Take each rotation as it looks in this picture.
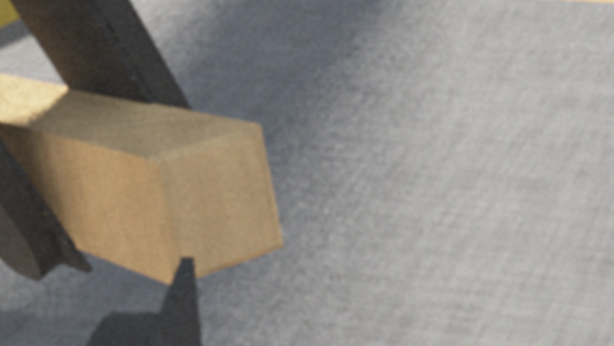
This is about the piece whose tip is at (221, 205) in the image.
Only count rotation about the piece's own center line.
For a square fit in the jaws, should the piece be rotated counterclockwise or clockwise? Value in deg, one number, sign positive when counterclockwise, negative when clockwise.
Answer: 20
